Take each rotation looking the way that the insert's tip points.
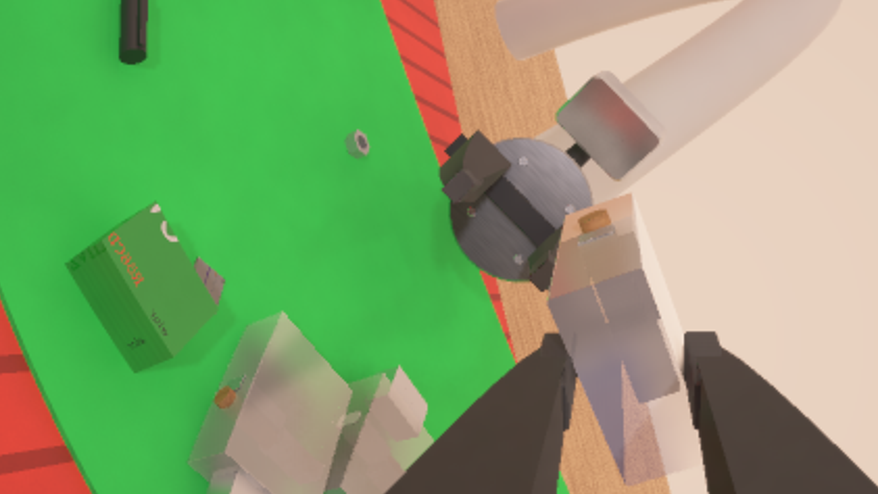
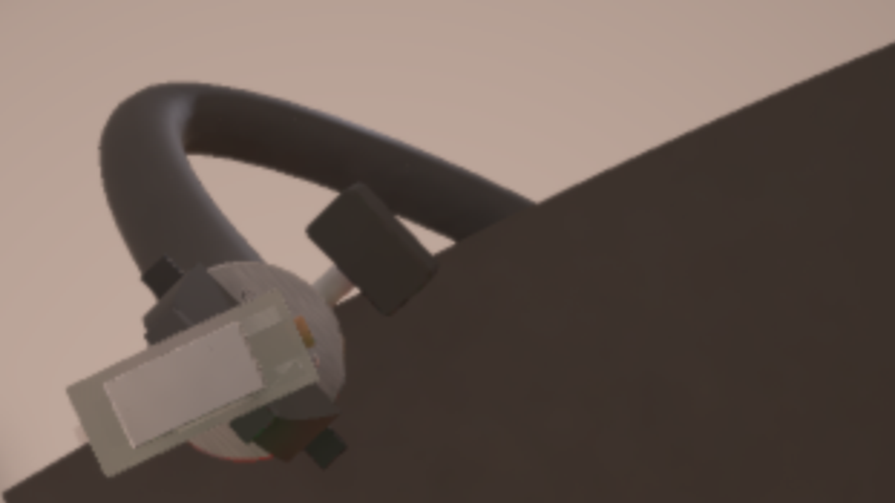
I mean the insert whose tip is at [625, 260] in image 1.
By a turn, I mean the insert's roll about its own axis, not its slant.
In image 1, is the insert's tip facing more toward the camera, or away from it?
Away

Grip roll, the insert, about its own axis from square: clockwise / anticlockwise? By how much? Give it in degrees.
19.1° anticlockwise
